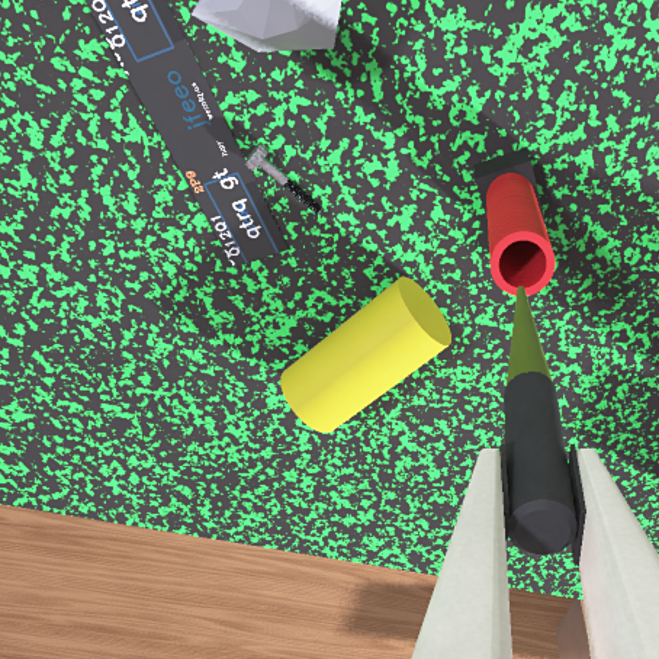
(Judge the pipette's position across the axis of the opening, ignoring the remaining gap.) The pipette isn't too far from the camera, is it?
No, it isn't.
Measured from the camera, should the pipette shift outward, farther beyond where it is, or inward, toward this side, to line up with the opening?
Outward
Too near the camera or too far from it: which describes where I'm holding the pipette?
Too near the camera.
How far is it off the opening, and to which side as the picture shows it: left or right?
1.5 mm to the left
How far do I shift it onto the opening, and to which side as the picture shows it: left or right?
1.5 mm to the right
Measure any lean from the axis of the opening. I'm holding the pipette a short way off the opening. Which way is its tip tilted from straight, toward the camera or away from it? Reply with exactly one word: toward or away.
toward
